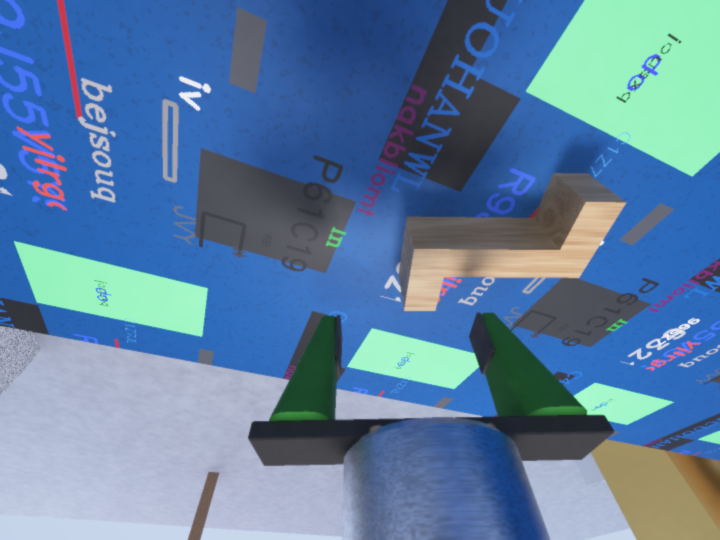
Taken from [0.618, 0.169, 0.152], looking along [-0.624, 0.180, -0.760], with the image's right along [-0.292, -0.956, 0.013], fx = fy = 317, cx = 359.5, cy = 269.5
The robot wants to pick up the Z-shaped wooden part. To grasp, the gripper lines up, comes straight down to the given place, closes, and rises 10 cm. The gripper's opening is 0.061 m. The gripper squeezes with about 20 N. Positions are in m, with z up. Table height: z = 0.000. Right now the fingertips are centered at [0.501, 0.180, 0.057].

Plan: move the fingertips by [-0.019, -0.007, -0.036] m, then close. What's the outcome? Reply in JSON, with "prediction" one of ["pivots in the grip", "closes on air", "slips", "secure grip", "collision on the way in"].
{"prediction": "secure grip"}

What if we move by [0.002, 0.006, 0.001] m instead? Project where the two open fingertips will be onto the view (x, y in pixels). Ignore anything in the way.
[327, 329] and [459, 326]

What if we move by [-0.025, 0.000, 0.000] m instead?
[357, 356] and [475, 354]

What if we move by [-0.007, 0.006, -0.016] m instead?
[335, 313] and [452, 311]

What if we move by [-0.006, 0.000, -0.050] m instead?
[347, 268] and [449, 266]

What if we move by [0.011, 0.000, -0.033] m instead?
[336, 264] and [453, 262]

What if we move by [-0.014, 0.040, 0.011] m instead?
[272, 378] and [397, 375]

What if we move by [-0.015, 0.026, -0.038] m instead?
[311, 300] and [412, 298]

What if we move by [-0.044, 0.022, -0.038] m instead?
[333, 328] and [426, 327]
